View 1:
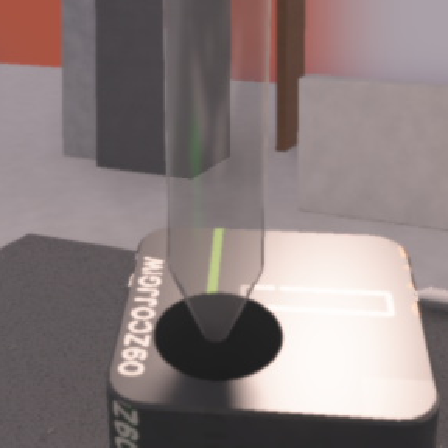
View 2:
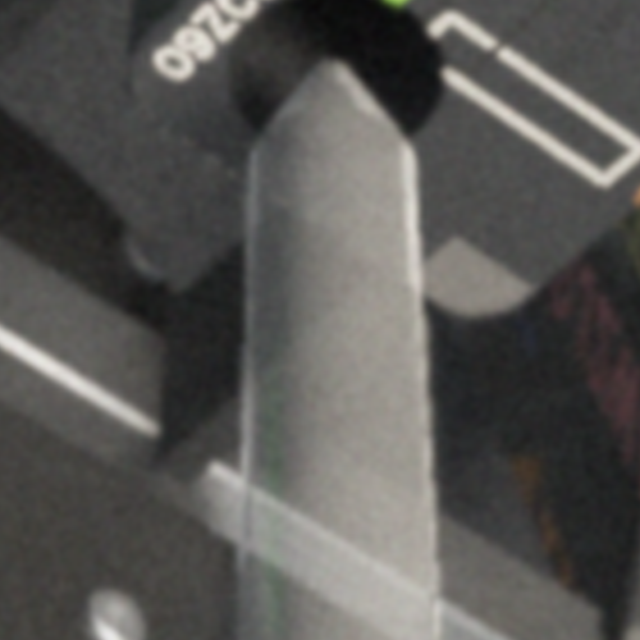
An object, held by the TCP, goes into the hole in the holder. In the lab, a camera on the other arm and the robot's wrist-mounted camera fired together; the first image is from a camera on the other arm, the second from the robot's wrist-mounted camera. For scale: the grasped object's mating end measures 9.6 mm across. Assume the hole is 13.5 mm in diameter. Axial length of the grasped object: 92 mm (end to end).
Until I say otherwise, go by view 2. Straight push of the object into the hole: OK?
Yes. It's lined up and straight, so guide it straight in.
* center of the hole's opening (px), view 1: x=218, y=333
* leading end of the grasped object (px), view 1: x=215, y=333
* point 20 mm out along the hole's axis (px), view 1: x=217, y=163
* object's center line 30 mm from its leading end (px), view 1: x=216, y=67
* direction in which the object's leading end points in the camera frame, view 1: [0.01, 0.94, 0.33]
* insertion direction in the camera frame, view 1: [0.02, 0.94, 0.33]
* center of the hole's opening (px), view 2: x=335, y=75
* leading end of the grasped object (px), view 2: x=329, y=77
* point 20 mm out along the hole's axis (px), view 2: x=337, y=297
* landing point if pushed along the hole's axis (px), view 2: x=329, y=75
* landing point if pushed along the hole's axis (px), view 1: x=215, y=335

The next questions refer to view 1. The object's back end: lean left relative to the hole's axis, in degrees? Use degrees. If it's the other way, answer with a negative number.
-0.6

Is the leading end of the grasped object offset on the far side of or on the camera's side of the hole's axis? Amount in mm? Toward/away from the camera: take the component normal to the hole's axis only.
0 mm

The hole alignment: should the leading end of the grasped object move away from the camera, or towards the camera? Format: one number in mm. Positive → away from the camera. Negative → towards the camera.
0

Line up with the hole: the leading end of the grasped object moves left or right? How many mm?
0 mm
